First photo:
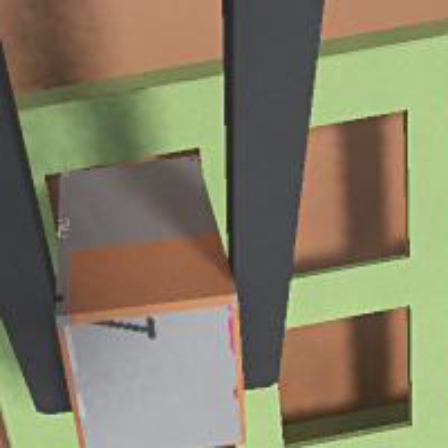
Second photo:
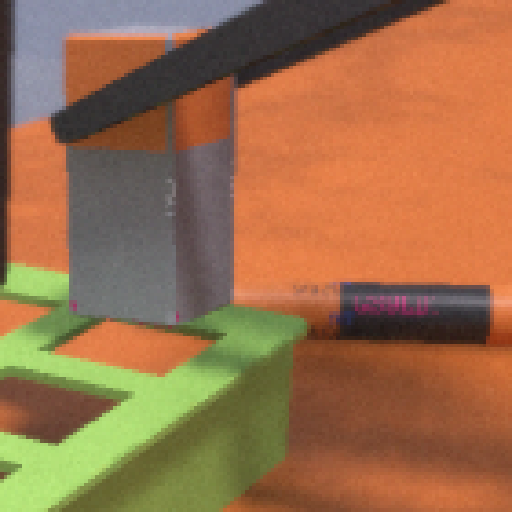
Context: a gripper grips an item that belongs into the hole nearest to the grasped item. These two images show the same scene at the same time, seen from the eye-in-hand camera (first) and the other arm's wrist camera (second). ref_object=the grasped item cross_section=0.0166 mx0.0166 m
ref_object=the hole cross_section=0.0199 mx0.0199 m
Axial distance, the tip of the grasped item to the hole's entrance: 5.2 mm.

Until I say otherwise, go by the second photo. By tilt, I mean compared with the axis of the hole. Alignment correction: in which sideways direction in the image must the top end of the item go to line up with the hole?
Right

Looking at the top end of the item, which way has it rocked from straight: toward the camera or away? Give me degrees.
Away from the camera, 6°

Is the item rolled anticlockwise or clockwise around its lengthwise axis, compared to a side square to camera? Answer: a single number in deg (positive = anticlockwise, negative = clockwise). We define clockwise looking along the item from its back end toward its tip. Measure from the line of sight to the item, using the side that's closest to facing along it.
-31

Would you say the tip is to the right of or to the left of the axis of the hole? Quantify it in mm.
3 mm right

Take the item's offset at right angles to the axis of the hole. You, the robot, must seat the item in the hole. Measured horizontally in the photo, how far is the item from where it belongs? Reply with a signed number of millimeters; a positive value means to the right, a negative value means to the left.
+3 mm

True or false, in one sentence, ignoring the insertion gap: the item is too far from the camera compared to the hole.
False, it is not too far from the camera.

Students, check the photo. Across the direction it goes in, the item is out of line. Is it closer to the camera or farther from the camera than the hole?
Closer
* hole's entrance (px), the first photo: (134, 237)
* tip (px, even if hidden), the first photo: (136, 226)
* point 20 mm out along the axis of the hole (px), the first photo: (152, 292)
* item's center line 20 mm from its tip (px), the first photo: (145, 299)
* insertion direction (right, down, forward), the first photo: [-0.13, -0.51, 0.85]
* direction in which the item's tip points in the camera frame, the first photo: [-0.07, -0.59, 0.81]
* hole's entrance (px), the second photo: (133, 341)
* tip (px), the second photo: (152, 311)
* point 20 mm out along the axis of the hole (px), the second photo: (136, 205)
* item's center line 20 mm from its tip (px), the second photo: (151, 168)
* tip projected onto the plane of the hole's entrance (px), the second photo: (151, 346)
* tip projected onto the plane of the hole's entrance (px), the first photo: (132, 214)

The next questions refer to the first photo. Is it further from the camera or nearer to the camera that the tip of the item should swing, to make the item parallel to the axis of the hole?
further

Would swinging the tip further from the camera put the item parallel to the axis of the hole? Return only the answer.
yes
